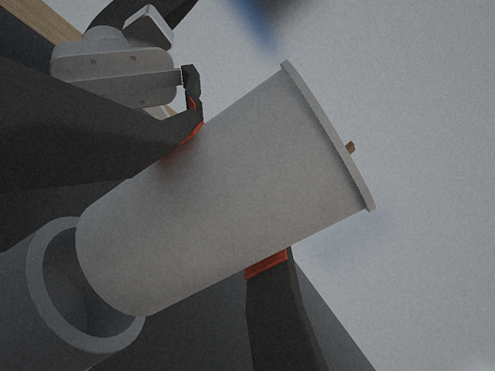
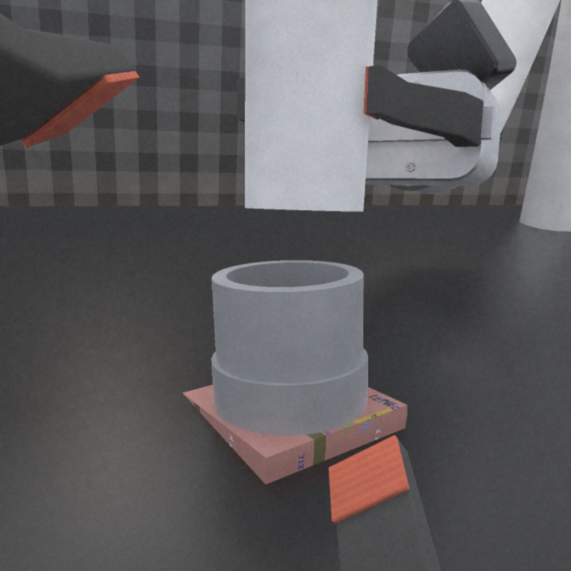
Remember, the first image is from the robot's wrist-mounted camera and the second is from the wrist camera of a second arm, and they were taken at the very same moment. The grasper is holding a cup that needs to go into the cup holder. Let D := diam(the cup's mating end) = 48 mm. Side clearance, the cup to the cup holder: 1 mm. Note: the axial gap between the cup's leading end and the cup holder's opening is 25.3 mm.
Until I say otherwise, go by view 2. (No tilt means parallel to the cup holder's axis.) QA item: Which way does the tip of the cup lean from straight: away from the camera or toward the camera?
The tip leans 4° toward the camera.
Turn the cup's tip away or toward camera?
away
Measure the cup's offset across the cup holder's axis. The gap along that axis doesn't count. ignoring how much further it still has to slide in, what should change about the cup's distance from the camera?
make it closer
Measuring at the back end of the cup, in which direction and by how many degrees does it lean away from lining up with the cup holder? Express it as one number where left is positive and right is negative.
-3°
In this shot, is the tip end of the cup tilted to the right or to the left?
It's tilted to the left.
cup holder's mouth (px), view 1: (98, 278)
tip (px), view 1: (132, 253)
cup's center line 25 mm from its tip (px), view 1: (182, 223)
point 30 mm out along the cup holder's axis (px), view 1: (153, 243)
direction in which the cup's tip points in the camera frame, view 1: [-0.83, 0.50, 0.24]
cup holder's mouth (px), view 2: (287, 273)
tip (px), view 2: (303, 209)
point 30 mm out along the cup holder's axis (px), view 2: (285, 199)
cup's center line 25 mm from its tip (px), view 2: (306, 146)
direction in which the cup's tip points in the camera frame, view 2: [-0.03, 0.99, 0.14]
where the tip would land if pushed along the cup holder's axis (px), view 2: (305, 270)
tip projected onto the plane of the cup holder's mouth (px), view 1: (82, 284)
